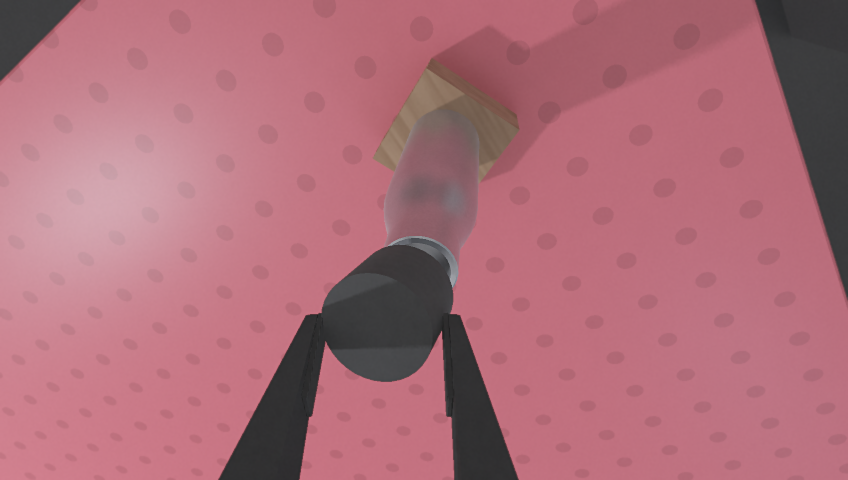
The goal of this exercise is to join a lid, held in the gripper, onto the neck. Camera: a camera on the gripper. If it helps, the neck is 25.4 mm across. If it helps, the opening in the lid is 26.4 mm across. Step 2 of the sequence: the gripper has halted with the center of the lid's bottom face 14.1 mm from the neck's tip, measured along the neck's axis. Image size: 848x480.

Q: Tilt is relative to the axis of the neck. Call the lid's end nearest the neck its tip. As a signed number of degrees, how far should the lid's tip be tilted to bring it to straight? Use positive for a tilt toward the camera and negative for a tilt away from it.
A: +12°

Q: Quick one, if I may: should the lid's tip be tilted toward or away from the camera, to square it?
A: Toward

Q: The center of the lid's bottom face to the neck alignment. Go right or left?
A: Right

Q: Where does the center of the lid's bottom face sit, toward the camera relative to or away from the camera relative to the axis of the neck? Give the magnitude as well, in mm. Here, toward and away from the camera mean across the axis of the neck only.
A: Toward, 1.4 mm

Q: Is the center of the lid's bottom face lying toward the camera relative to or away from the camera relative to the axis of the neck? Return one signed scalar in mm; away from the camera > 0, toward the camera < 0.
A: -1.4

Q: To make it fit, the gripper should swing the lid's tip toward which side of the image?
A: Left

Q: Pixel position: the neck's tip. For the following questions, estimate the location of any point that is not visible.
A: (417, 271)

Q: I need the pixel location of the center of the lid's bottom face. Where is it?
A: (404, 292)

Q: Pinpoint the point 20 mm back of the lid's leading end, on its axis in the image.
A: (380, 322)

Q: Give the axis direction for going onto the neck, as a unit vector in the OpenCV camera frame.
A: [0.11, -0.51, 0.85]

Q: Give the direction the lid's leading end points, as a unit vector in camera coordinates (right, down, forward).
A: [0.27, -0.28, 0.92]

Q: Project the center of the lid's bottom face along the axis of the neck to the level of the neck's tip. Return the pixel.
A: (410, 266)

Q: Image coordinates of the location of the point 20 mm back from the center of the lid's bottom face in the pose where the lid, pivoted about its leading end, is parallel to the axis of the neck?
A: (393, 339)
